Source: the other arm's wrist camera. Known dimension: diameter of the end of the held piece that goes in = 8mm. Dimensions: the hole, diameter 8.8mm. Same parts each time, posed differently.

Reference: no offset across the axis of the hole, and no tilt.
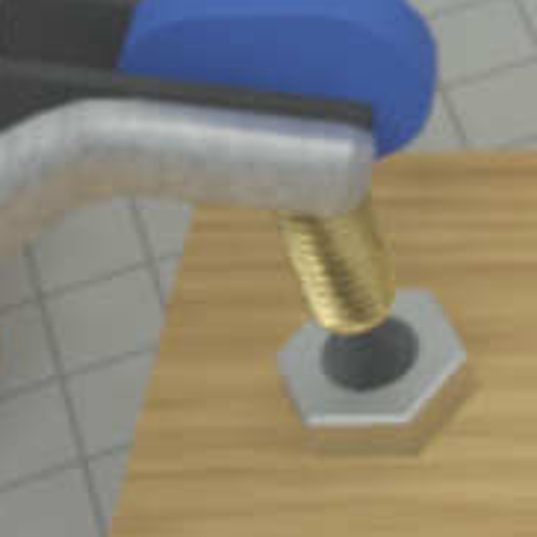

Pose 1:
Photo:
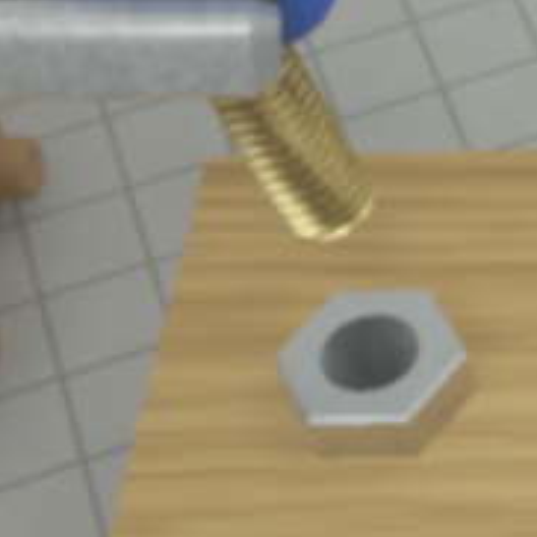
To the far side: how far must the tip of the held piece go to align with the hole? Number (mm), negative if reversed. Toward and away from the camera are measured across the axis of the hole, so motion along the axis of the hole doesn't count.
+2.0
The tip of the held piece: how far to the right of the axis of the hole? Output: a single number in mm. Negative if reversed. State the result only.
+0.5
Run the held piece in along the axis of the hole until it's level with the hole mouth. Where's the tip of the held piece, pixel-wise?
(380, 366)
